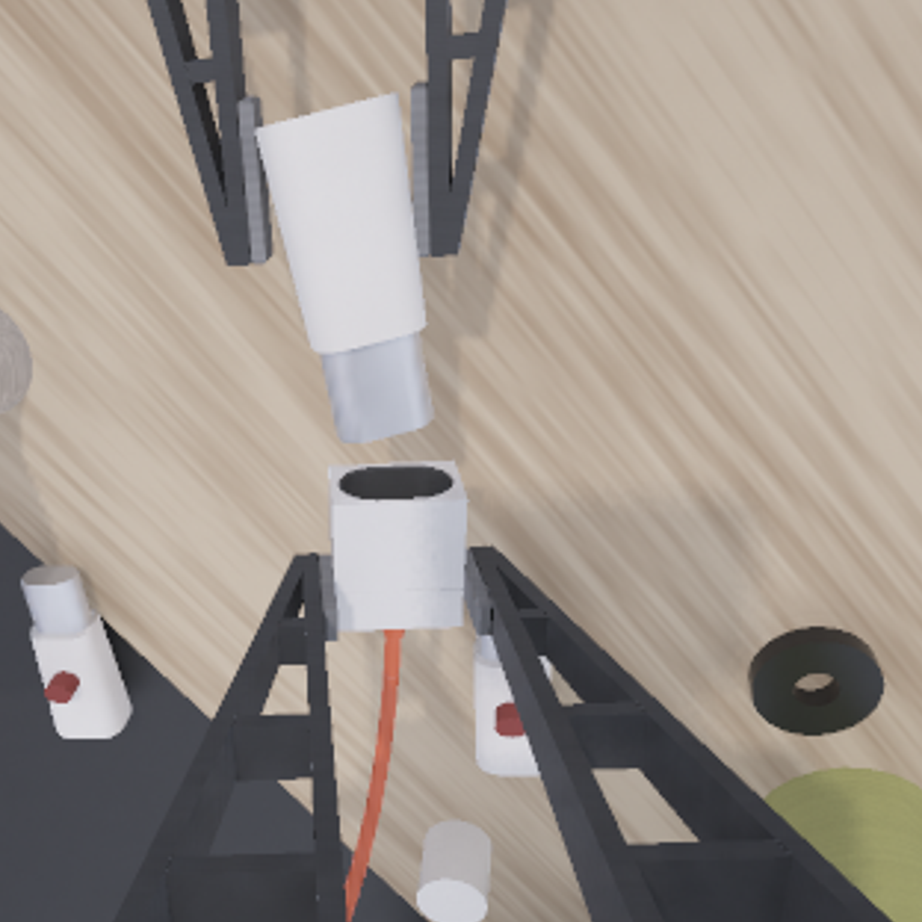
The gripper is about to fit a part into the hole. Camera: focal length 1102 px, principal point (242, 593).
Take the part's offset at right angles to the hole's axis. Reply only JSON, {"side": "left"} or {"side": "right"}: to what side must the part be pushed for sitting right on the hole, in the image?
{"side": "right"}

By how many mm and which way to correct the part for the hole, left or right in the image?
1.6 mm right

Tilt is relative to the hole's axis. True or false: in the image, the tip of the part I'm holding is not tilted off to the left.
True

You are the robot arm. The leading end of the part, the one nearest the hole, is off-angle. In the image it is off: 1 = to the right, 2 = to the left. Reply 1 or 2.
1

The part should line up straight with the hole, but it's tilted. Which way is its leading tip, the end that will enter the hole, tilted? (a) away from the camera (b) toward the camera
b
